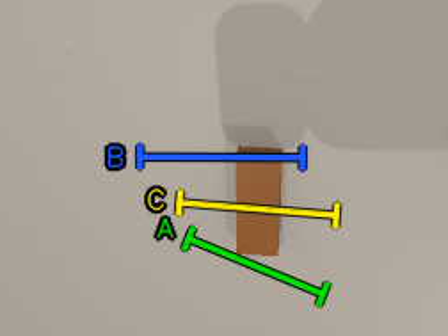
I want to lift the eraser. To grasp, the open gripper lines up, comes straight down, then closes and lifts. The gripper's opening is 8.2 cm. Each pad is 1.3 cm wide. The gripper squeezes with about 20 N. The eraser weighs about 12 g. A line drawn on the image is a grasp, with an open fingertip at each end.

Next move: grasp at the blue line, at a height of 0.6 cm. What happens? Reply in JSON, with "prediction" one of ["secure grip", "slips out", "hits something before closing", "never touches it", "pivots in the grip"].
{"prediction": "secure grip"}
